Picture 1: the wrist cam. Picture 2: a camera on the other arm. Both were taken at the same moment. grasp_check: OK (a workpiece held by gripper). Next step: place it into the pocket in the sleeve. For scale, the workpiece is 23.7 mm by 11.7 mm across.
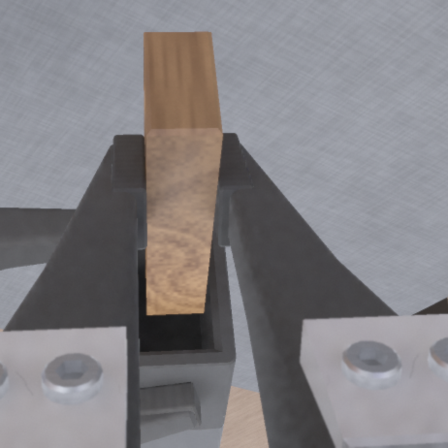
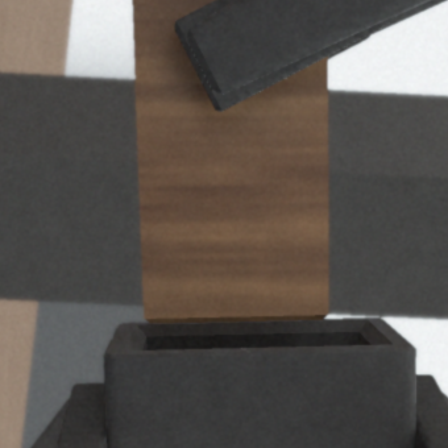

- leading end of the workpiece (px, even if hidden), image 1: (172, 267)
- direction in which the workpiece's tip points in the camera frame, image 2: [0.01, 0.98, 0.20]
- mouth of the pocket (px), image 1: (167, 283)
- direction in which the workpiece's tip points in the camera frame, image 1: [-0.06, 0.64, 0.77]
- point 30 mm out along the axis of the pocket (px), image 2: (253, 101)
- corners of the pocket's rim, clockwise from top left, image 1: (125, 227), (204, 225), (215, 345), (126, 349)
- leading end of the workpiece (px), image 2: (235, 316)
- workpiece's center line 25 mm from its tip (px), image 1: (175, 198)
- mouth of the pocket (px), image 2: (256, 334)
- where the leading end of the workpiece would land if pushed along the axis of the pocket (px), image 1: (172, 272)
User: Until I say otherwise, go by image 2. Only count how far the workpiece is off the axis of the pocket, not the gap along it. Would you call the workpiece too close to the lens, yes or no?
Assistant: No
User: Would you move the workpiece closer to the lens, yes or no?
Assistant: Yes
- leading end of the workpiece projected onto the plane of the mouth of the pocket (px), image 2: (235, 333)
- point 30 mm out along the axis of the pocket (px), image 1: (170, 201)
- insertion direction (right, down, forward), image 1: [-0.06, 0.64, 0.77]
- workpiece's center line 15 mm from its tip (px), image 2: (233, 202)
